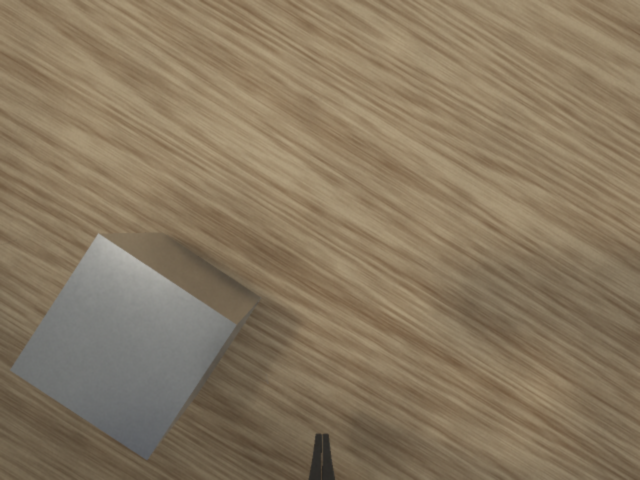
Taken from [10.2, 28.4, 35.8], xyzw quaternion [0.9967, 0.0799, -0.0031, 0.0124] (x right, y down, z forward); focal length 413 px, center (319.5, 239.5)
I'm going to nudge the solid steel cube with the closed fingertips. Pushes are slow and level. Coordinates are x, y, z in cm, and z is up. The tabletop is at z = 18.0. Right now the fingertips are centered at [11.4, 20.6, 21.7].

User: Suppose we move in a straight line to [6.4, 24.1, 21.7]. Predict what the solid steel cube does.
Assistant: It slides, and turns counterclockwise by about 20° (seen from above).

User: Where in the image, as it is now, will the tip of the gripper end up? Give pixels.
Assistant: [194, 334]

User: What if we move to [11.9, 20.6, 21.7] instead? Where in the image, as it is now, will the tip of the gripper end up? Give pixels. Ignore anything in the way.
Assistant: [335, 458]

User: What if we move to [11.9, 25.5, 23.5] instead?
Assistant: [361, 335]
